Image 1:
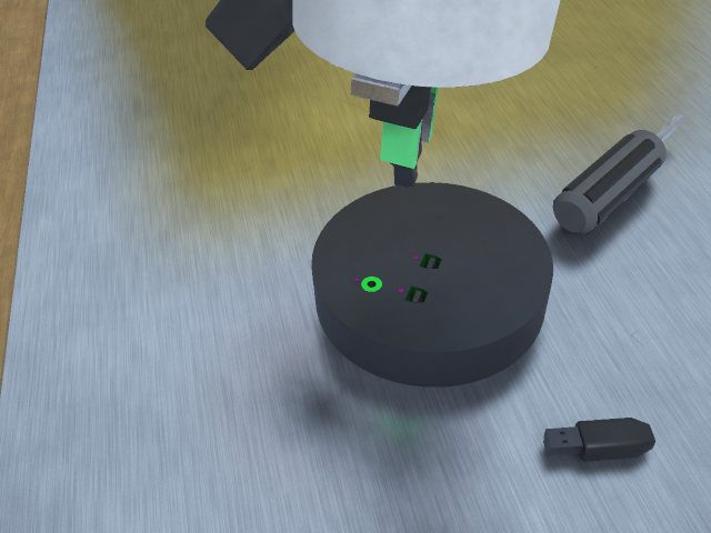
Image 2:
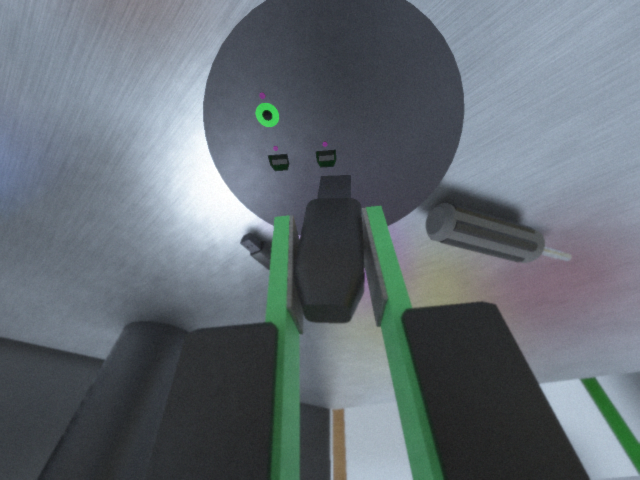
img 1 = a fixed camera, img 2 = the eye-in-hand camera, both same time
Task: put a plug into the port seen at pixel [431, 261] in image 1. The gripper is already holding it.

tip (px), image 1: (406, 180)
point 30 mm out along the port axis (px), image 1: (433, 208)
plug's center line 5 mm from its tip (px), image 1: (406, 170)
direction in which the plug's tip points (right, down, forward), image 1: [0.08, 0.66, 0.74]
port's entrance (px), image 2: (326, 159)
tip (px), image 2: (336, 186)
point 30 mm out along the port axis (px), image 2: (326, 204)
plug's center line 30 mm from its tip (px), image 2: (329, 275)
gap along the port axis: 38 mm
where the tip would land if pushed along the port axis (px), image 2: (333, 128)
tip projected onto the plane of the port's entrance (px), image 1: (405, 249)

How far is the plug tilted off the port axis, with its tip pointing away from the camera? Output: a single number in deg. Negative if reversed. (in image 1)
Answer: +3

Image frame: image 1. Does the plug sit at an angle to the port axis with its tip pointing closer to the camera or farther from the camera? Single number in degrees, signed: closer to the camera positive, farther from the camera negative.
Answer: -3

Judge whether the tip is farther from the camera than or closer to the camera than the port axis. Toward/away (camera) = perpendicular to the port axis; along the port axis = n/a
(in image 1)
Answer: farther

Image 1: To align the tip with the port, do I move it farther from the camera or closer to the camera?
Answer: closer

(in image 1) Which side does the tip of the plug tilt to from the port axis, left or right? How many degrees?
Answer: right, 2 deg
